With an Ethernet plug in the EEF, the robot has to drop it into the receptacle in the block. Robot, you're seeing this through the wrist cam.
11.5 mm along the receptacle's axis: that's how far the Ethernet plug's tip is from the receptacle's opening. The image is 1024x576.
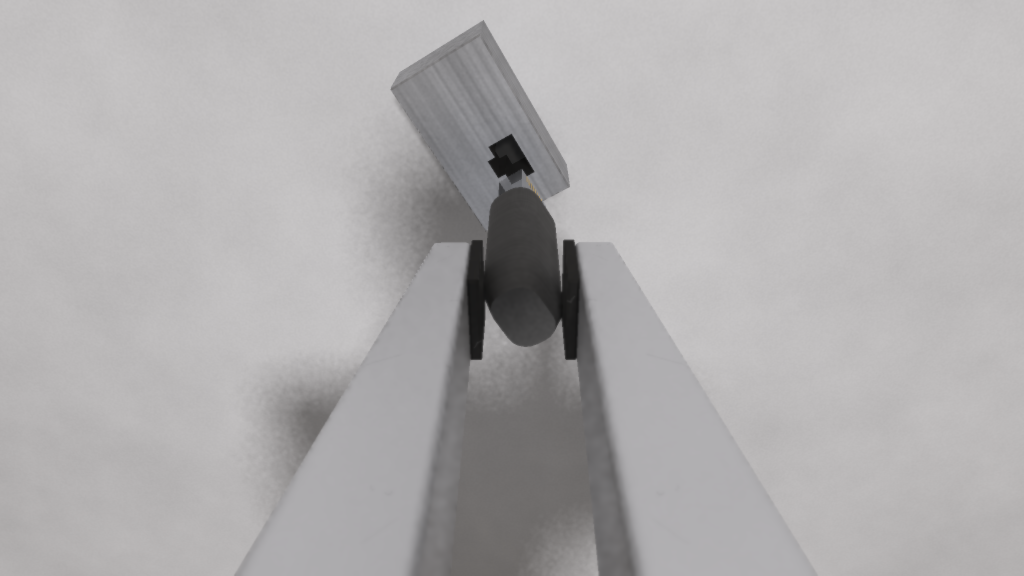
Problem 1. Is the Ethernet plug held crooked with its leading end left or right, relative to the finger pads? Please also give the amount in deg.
0 deg
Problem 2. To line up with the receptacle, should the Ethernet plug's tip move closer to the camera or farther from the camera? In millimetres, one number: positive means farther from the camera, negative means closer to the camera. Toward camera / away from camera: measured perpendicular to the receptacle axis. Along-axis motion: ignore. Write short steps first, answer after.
Leading end at (522, 193), receptacle at (511, 159)
Gap along the axis ≈ 11.5 mm
Pushed straight in, it lands at (522, 176)
Its miss has a component of 16.6 px farther from the camera
Scale that way ≈ 3.6 px/mm
Offset = 16.6 / 3.6 = 4.6 mm
So: -4.6
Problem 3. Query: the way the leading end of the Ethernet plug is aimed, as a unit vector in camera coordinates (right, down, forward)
[0.01, -0.51, 0.86]
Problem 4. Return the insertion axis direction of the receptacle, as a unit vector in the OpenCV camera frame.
[0.01, -0.51, 0.86]
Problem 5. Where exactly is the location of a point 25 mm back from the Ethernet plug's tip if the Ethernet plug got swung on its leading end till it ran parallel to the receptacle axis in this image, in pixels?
(523, 238)
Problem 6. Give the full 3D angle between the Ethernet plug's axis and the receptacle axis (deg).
0
